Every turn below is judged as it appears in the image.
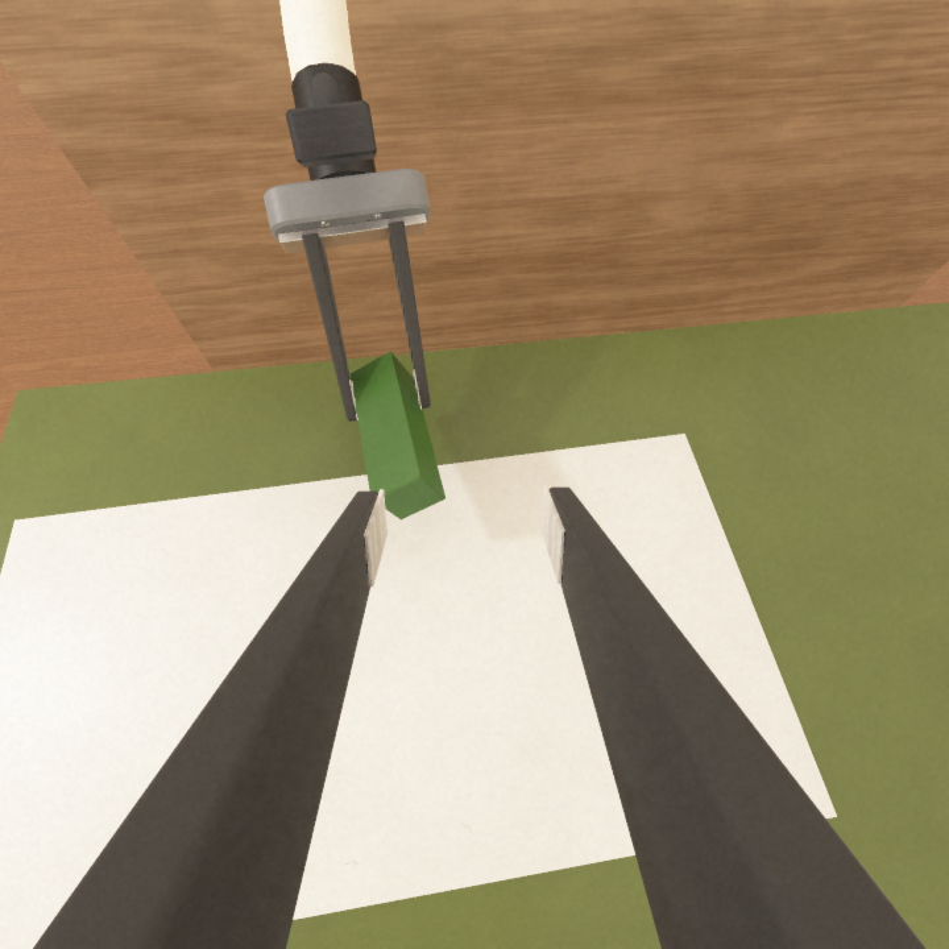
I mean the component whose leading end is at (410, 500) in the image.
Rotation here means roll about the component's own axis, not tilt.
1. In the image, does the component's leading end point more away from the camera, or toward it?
Toward
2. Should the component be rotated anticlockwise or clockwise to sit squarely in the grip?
Clockwise
